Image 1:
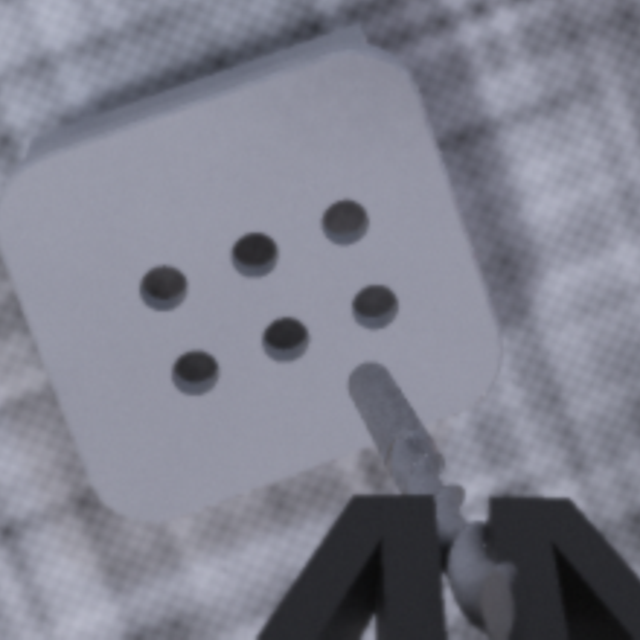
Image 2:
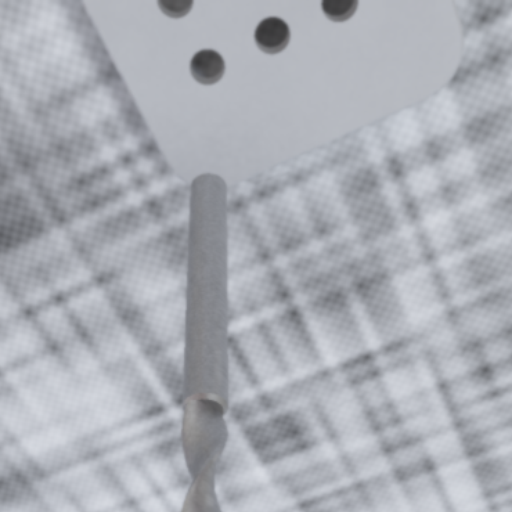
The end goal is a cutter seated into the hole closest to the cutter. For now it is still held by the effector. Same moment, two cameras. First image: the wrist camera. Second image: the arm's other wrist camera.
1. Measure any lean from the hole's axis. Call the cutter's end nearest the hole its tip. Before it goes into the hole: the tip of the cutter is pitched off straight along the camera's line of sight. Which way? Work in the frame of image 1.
Away from the lens
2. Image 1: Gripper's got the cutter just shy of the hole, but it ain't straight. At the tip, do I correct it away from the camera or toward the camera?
Toward
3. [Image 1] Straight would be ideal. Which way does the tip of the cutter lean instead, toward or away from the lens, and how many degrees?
Away from the lens, 13.1°
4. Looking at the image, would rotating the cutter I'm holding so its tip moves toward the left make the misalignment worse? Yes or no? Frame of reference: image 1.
Yes
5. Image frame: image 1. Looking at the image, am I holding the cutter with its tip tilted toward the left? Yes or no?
Yes
